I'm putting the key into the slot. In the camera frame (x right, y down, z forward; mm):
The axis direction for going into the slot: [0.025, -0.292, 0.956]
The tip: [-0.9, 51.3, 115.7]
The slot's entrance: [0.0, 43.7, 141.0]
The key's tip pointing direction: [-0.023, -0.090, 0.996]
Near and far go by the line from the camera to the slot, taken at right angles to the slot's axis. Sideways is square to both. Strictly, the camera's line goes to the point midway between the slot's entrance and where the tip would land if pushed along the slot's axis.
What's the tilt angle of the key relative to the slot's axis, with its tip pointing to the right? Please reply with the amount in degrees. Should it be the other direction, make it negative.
-2
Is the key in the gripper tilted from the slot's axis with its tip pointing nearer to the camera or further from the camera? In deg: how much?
Further, 12 degrees
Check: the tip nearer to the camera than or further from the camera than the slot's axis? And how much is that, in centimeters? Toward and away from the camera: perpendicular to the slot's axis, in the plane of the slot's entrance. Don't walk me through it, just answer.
Nearer, 0.01 cm
